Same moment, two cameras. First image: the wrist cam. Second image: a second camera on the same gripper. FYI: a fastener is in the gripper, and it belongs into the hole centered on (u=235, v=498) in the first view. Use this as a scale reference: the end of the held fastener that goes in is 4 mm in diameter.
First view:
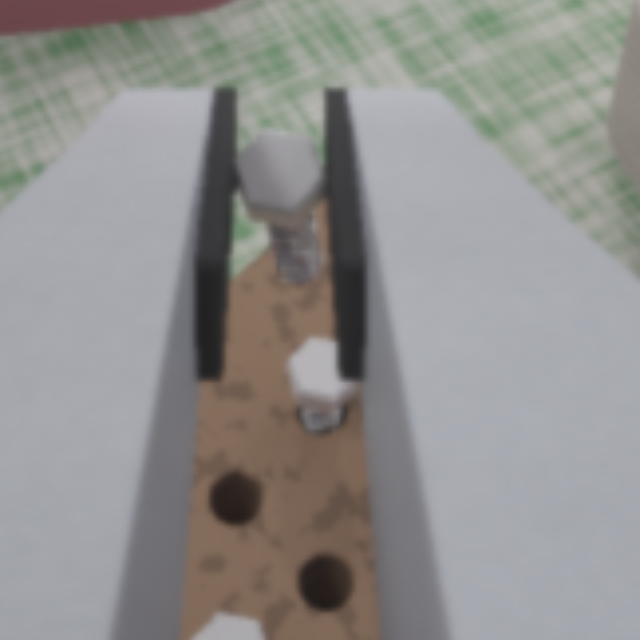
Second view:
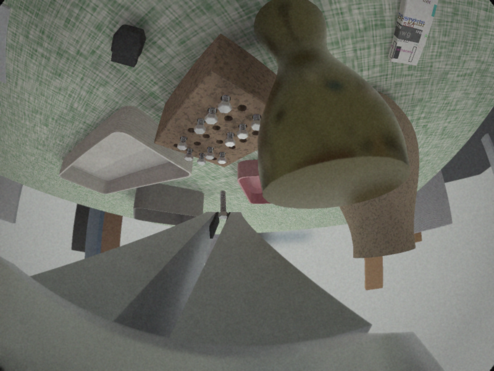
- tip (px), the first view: (298, 262)
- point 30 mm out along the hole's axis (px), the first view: (228, 327)
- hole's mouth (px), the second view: (232, 147)
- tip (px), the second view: (222, 191)
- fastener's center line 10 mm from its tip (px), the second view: (223, 204)
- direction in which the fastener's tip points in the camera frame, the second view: [-0.08, -0.82, 0.56]
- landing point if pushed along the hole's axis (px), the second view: (225, 149)
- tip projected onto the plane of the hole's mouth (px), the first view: (295, 462)

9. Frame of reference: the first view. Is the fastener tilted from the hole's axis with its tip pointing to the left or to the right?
right

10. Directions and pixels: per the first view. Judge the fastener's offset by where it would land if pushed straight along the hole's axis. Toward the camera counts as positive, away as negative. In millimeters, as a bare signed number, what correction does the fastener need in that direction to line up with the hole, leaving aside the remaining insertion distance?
3

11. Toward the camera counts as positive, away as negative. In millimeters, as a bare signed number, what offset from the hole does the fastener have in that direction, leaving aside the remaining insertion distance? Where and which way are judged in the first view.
-3

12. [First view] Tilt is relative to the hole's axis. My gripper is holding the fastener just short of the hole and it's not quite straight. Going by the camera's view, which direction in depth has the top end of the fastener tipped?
Toward the camera

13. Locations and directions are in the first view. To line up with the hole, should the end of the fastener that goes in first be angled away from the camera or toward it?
toward
